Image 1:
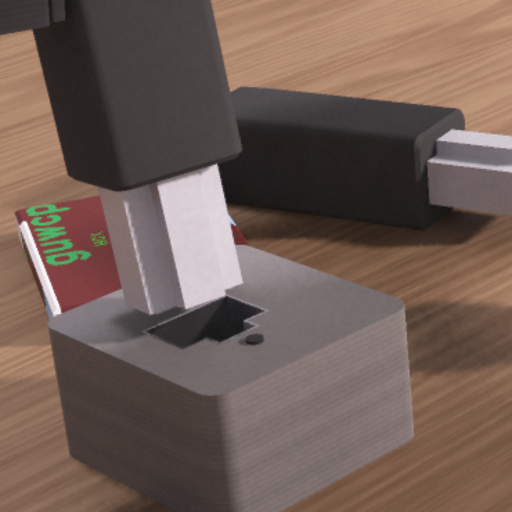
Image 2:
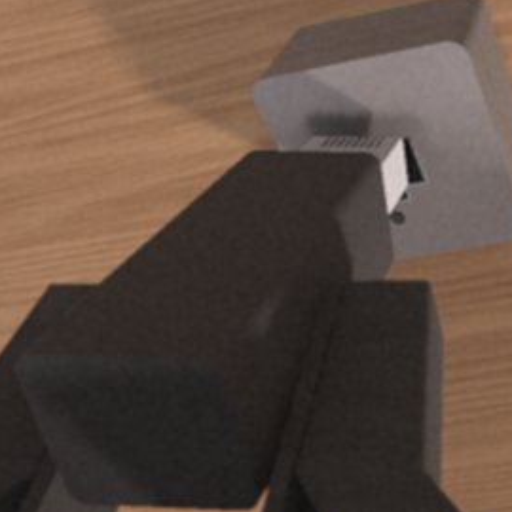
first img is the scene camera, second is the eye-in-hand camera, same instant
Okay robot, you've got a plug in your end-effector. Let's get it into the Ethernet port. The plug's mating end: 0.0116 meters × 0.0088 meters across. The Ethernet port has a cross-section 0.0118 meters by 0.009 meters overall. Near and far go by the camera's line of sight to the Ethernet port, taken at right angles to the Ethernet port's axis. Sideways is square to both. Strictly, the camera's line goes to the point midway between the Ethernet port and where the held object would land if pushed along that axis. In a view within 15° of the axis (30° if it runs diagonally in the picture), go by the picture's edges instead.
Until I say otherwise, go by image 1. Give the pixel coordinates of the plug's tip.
(184, 296)

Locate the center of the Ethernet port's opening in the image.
(205, 321)

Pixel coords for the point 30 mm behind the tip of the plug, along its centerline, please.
(125, 33)

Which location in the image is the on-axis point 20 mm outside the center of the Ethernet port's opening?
(184, 153)

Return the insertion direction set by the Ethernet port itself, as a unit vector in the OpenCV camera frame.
[0.06, 0.90, 0.43]

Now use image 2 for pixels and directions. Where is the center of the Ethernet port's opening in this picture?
(376, 168)

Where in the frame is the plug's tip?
(361, 160)

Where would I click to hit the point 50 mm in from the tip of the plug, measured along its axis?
(170, 400)

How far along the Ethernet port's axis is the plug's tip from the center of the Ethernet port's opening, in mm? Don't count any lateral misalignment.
2.5 mm

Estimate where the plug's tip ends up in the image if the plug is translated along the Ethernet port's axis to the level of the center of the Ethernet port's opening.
(366, 150)

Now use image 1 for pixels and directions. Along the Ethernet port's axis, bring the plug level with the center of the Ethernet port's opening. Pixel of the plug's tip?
(187, 315)

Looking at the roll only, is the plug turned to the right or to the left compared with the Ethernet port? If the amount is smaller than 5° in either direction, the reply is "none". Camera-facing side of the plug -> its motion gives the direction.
Left

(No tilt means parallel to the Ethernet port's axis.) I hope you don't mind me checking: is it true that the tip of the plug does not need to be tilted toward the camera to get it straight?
Yes

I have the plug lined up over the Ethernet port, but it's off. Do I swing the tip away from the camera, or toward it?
Away from the camera.

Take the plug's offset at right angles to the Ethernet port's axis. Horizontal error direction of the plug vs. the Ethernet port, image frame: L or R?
L

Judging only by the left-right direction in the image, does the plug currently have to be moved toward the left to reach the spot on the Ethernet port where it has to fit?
No

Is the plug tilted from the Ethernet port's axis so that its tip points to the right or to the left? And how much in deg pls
Right, 5°

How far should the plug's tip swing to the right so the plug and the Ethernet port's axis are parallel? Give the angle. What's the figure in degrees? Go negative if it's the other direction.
-5
